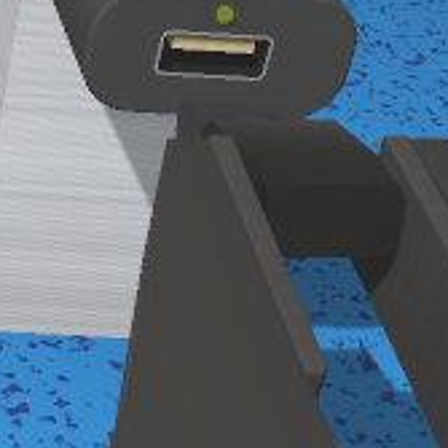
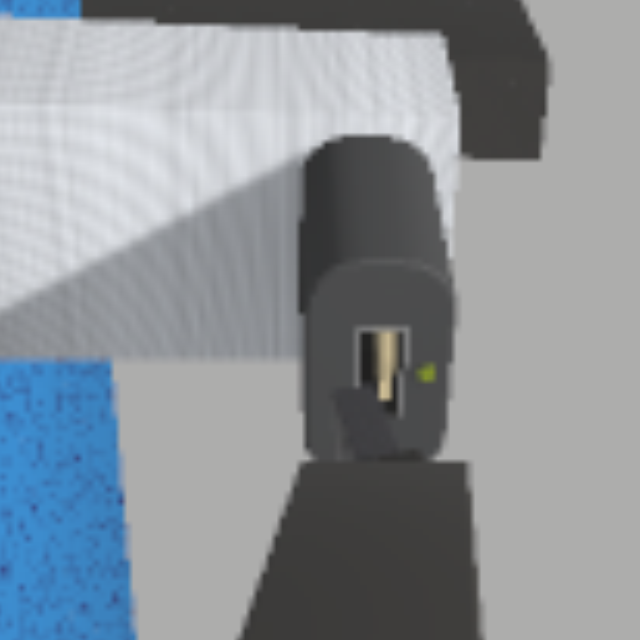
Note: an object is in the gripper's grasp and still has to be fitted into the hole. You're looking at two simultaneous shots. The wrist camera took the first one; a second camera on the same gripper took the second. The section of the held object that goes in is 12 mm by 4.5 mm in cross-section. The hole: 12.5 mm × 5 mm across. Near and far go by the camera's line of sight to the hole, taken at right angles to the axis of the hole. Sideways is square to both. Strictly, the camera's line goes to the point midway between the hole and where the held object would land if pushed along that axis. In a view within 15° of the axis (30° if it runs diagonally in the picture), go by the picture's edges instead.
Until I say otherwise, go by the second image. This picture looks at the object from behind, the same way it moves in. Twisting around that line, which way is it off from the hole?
Counterclockwise.
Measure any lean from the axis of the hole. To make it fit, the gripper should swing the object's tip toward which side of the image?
Right
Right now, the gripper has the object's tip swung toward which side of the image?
Left
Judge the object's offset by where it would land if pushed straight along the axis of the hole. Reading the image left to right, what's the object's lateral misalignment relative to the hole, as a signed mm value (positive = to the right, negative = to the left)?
-3.2 mm
